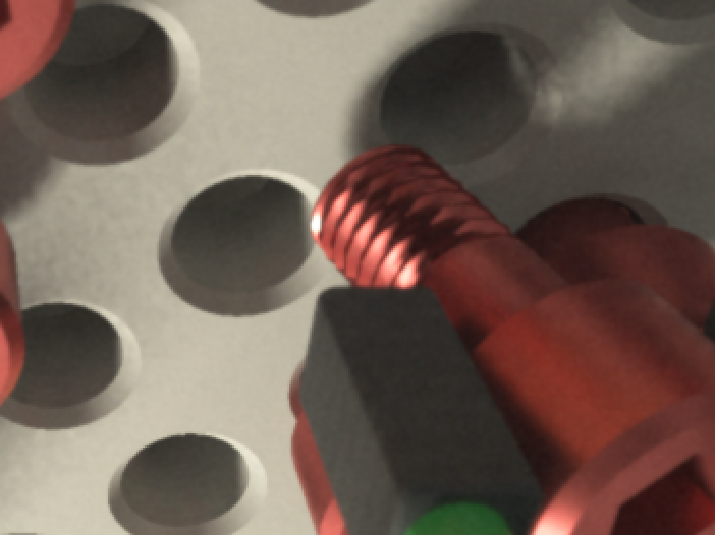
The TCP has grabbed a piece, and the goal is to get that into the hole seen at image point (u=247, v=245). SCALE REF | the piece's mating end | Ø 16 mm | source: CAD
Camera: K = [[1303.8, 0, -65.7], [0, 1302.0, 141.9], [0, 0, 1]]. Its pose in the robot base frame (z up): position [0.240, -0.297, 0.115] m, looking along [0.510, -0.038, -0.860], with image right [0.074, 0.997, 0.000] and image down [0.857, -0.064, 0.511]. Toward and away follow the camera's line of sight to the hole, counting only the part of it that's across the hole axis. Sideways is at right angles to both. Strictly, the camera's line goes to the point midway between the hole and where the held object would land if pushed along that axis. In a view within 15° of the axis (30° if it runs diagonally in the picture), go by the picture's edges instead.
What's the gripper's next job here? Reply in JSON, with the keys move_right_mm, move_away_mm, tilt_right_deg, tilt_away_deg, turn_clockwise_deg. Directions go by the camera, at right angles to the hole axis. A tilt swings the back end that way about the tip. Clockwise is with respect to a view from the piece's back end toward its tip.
{"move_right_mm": -14.6, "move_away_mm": 2.8, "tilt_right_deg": -14, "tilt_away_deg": -11, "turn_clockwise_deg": 0}
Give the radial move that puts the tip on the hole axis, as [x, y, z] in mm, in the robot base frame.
[8.2, -12.4, 0.0]
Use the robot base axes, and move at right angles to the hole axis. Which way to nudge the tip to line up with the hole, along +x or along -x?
+x
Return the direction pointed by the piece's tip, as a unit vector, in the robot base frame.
[-0.08, -0.29, -0.95]
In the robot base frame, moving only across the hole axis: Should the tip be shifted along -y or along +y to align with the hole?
-y
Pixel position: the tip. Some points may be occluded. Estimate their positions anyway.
(371, 199)
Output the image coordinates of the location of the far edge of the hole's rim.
(272, 298)
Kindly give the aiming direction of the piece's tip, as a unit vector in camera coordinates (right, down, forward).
[-0.29, -0.54, 0.79]
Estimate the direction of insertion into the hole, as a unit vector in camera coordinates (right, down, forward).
[0.00, -0.51, 0.86]
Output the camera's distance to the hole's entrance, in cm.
15.8 cm
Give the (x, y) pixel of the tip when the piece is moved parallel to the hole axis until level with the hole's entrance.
(360, 180)
